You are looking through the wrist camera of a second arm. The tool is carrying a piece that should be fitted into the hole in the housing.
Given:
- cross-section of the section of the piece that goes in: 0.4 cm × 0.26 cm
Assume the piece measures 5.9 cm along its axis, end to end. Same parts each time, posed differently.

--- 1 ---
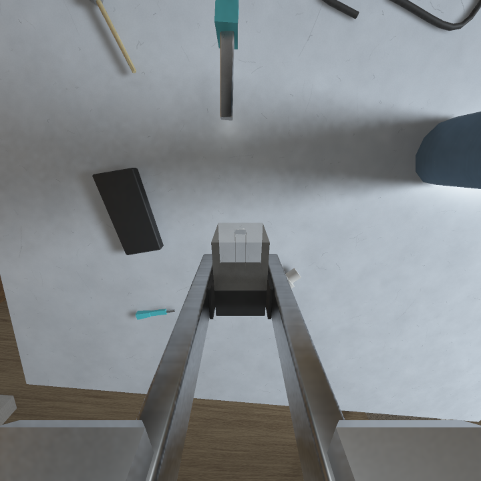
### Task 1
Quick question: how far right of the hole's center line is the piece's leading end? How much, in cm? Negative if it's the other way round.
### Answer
-0.31
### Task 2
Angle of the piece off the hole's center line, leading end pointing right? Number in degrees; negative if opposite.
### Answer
-2
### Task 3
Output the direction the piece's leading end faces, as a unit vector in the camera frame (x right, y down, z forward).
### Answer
[-0.04, 0.92, 0.39]

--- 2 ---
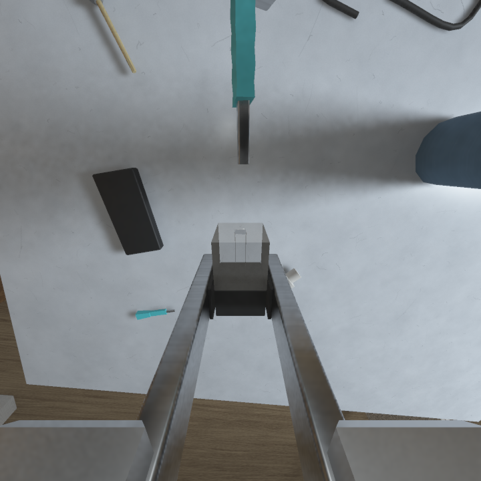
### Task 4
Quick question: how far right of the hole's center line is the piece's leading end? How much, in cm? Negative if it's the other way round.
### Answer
0.07
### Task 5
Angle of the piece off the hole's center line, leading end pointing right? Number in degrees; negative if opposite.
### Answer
1
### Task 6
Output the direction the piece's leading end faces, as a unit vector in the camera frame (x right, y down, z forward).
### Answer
[0.01, 0.93, 0.38]

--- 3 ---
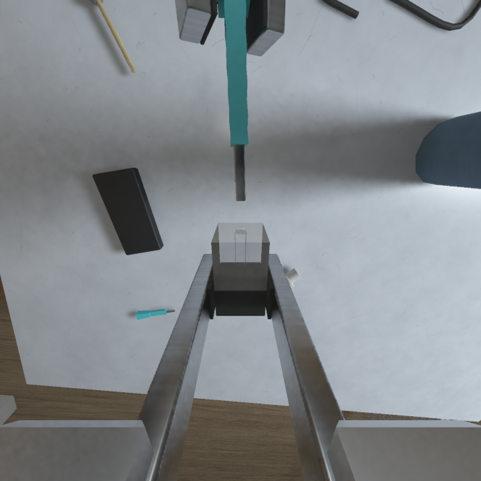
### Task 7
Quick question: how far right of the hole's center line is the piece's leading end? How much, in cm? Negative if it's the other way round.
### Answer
0.01
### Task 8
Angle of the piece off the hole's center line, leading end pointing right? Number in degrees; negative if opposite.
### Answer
2
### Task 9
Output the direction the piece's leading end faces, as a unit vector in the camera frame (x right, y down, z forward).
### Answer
[0.04, 0.93, 0.38]

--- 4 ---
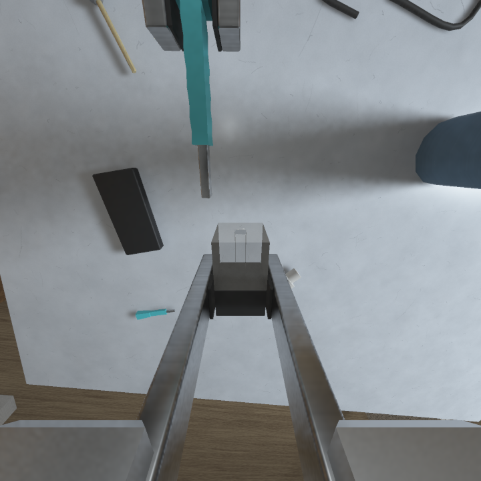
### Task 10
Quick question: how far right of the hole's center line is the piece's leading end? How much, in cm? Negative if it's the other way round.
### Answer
-0.93
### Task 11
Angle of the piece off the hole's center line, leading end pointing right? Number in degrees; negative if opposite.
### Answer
0
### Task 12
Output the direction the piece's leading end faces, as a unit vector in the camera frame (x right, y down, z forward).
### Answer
[-0.01, 0.91, 0.42]

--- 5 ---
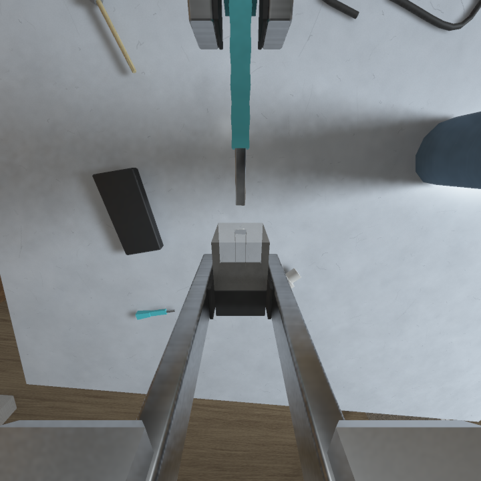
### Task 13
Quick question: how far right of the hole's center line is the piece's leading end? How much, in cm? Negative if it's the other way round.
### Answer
0.00
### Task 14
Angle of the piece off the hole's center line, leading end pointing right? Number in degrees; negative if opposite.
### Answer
0
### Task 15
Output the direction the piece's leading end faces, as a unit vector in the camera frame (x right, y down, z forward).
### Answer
[0.00, 0.92, 0.39]

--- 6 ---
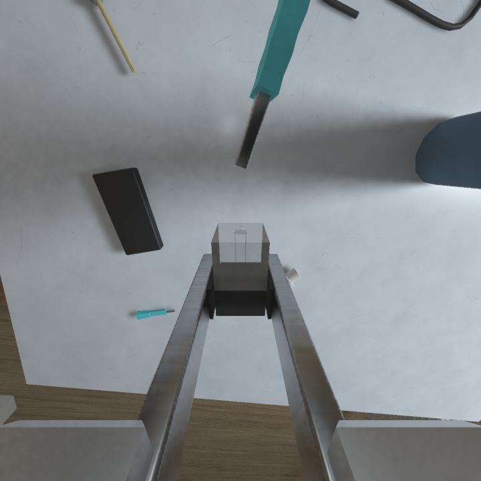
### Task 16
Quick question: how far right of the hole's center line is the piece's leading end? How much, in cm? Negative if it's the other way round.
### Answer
-0.01
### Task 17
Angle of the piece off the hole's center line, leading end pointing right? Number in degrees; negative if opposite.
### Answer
-19
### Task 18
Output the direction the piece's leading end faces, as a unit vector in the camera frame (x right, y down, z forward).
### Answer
[-0.32, 0.87, 0.36]

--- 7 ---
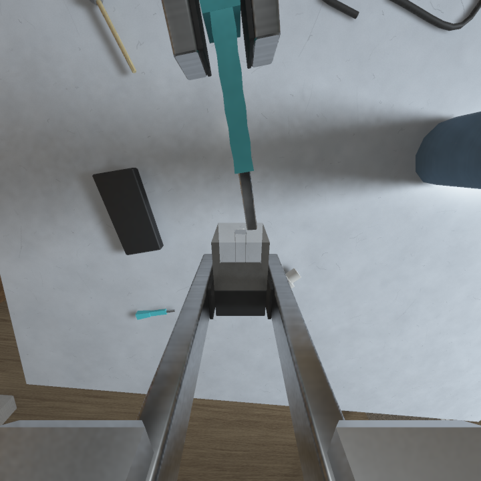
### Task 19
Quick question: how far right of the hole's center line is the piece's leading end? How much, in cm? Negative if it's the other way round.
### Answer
0.31
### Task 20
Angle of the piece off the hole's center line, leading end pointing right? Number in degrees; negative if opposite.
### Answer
9
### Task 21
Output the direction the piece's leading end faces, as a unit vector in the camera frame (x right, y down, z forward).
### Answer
[0.16, 0.92, 0.35]

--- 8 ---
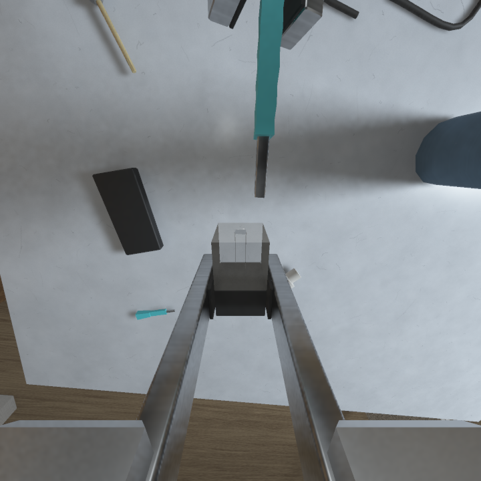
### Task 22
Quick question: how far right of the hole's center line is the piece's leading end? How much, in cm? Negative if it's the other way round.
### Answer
0.49
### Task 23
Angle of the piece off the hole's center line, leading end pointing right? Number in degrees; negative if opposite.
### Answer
-1
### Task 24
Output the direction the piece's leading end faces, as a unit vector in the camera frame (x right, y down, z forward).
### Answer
[-0.02, 0.93, 0.37]
